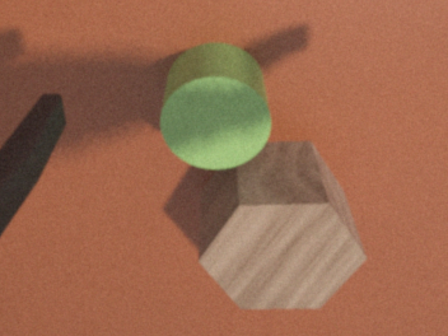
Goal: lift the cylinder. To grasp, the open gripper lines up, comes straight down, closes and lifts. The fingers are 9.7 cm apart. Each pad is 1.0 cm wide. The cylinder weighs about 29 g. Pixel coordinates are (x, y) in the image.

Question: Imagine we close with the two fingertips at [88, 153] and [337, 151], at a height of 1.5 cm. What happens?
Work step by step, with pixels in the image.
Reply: Way in: clear.
The fingers overlap it by 1.2 cm from their tips.
They only catch its edge, so the first finger pushes it aside.
Answer: A finger catches its edge, and pushes it aside.
